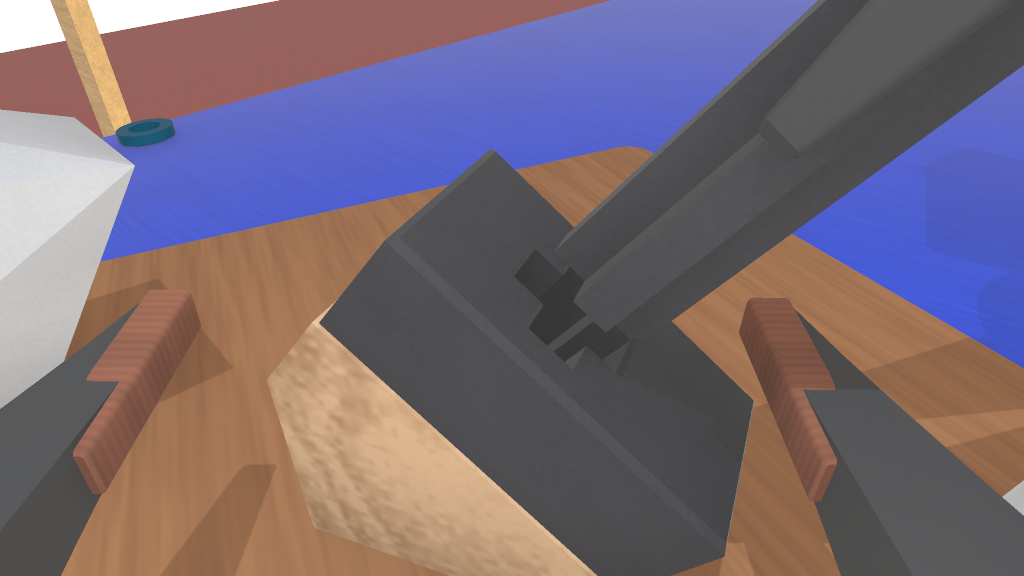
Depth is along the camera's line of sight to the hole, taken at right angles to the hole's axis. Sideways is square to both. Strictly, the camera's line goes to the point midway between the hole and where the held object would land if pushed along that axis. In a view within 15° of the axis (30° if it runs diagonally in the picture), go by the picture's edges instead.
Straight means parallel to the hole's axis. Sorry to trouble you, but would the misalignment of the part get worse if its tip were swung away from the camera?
No

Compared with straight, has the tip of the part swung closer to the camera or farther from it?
closer

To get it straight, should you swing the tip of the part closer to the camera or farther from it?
farther

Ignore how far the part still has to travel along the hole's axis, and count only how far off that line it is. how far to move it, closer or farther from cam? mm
closer, 0.9 mm

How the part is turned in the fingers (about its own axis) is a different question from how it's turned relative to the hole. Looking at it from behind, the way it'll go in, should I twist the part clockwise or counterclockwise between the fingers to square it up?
clockwise

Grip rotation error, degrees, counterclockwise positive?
+13°
